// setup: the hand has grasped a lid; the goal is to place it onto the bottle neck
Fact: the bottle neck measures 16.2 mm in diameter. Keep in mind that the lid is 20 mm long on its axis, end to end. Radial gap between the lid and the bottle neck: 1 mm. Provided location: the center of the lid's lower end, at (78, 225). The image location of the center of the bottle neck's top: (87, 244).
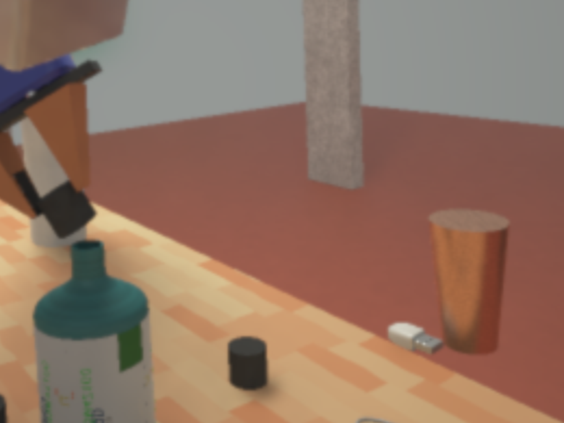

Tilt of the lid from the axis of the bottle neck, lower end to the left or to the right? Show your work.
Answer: Lower end at (78, 225)
20 mm back along its center line: (55, 190)
If it were straight, that would be at (75, 184)
The difference has a component of 20.1 px to the left
At about 2.13 px/mm, that's 20.1 / 2.13 = 9.4 mm
Its rear end leans asin(9.4 / 20) = 28° that way, so its lower end points to the right
So: Right

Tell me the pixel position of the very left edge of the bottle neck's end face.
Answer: (70, 246)

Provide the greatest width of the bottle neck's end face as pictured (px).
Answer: 34

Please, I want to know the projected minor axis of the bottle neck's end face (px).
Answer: 11

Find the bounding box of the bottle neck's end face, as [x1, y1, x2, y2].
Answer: [70, 239, 104, 250]

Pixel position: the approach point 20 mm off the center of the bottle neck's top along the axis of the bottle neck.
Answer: (84, 203)

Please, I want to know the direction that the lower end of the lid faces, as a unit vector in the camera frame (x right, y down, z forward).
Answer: [0.52, 0.85, 0.08]

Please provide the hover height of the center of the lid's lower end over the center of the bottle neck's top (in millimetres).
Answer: 8.7

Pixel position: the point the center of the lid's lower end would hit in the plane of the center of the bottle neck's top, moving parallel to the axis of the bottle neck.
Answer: (79, 243)
